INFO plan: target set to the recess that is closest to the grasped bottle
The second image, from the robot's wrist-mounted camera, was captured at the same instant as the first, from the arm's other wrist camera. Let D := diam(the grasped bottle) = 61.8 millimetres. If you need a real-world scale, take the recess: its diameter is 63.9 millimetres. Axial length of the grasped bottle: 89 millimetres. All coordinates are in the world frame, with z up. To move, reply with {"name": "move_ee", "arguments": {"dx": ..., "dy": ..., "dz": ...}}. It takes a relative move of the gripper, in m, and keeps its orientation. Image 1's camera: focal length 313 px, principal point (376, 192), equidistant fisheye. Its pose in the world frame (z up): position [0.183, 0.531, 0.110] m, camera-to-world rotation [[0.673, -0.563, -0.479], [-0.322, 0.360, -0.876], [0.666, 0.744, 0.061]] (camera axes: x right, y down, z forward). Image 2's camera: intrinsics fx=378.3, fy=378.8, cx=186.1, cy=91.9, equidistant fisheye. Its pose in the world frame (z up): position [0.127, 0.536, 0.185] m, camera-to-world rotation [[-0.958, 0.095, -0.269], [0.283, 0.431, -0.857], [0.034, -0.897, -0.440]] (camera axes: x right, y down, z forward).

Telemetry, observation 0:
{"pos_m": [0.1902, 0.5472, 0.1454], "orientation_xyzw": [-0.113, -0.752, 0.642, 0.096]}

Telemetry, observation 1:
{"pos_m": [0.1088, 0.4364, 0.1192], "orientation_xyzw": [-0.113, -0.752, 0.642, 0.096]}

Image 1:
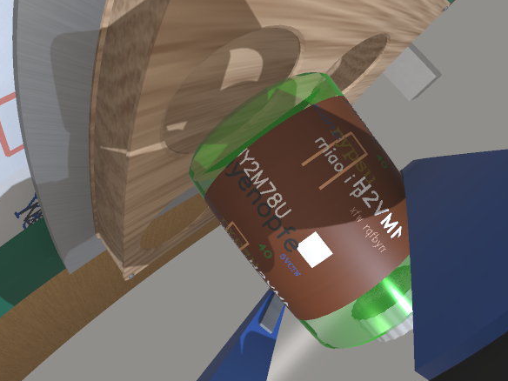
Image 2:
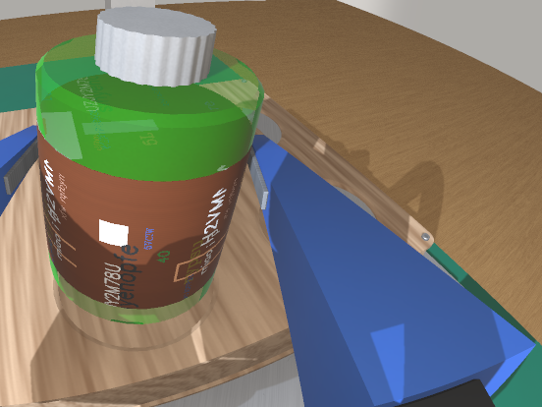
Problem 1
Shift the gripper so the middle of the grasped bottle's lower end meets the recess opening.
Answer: {"name": "move_ee", "arguments": {"dx": -0.0004, "dy": -0.0013, "dz": -0.0151}}
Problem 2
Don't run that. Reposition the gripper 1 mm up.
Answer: {"name": "move_ee", "arguments": {"dx": 0.0000, "dy": 0.0000, "dz": 0.0010}}
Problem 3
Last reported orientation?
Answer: [-0.113, -0.752, 0.642, 0.096]
